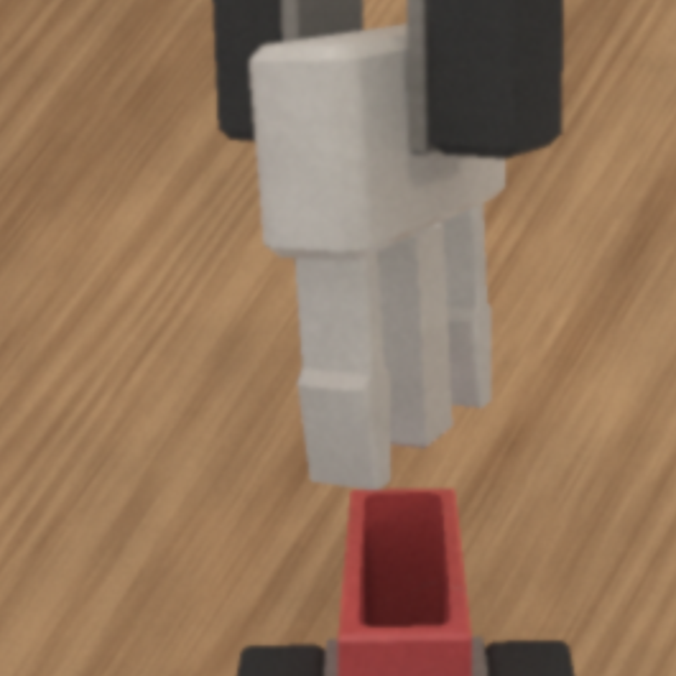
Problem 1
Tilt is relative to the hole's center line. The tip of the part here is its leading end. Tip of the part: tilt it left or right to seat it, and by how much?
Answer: Left by 2°
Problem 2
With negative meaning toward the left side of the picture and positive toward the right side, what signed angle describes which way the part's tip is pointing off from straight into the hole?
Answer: +2°
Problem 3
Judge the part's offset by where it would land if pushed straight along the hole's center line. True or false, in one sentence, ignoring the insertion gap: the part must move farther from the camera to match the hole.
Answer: False, it must not move farther from the camera.
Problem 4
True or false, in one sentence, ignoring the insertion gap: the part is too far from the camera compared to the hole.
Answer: True, it is too far from the camera.
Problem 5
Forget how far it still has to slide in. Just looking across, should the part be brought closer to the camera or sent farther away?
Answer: closer
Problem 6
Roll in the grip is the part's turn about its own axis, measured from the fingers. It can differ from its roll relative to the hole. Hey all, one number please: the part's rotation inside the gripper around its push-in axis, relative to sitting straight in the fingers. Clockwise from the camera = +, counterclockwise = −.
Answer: -4°
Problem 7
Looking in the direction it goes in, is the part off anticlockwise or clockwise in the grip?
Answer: anticlockwise
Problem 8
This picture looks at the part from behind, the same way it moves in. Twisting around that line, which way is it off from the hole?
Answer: Clockwise.
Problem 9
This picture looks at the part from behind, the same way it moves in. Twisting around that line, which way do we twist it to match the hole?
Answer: Counterclockwise.
